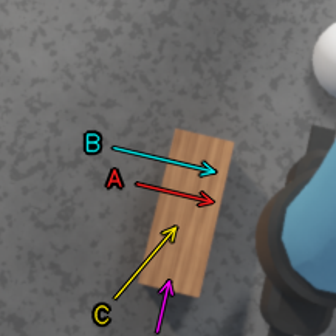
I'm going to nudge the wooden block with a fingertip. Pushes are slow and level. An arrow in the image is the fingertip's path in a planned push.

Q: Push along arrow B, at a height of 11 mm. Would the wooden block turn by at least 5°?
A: Yes
